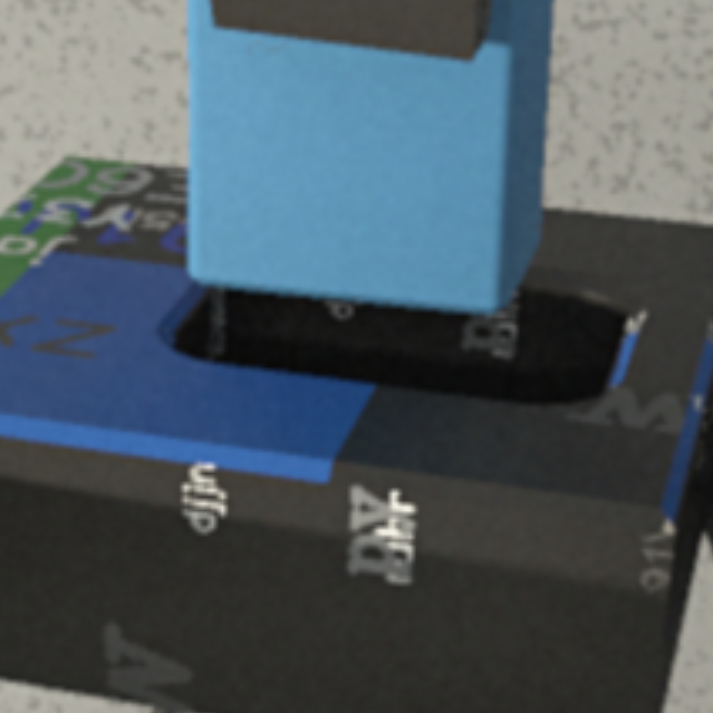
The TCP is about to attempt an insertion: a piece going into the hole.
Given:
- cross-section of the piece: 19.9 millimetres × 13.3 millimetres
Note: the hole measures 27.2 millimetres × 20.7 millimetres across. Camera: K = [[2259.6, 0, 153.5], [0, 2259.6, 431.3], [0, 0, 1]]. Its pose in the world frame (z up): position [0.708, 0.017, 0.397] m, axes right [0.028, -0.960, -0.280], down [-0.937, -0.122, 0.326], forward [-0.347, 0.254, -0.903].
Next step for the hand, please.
It's lined up and straight, so guide it straight in.
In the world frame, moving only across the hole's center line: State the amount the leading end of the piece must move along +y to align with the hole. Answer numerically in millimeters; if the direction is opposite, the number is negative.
-2.3
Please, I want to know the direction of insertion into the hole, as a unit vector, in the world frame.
[-1.00, 0.00, -0.09]
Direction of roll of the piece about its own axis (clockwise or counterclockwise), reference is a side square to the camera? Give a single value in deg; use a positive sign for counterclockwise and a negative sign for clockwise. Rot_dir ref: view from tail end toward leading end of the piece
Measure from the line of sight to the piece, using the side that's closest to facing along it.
-12.9
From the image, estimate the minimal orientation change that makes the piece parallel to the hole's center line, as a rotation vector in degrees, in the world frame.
[0, -1, -1]
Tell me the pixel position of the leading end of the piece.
[367, 265]
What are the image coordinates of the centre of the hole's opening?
[404, 315]
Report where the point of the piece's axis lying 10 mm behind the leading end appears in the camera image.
[371, 112]
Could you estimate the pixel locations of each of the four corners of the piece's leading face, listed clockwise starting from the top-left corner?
[252, 222], [531, 248], [496, 314], [198, 283]
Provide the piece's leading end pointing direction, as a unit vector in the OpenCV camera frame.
[0.01, 0.91, 0.41]
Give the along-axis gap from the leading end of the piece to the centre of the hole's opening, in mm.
3.6
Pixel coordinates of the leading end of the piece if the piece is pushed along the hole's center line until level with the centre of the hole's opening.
[365, 318]
